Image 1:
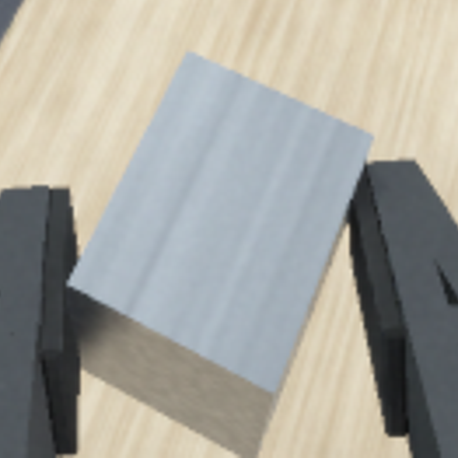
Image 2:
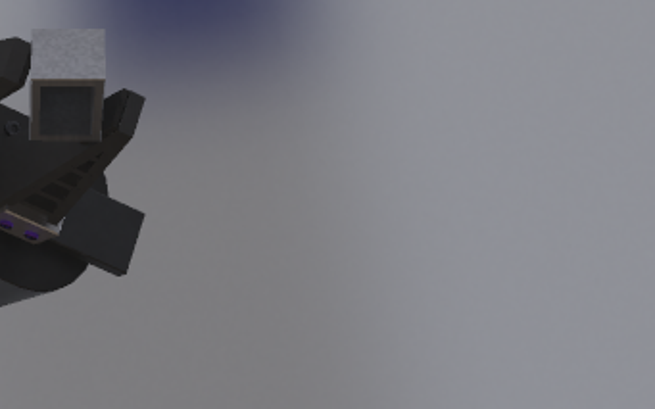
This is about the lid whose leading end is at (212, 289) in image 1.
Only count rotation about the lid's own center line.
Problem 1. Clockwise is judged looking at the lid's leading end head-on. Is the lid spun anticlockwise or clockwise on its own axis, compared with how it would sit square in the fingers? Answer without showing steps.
Anticlockwise

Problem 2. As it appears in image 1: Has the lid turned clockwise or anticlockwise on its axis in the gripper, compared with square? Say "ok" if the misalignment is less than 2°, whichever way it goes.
Clockwise
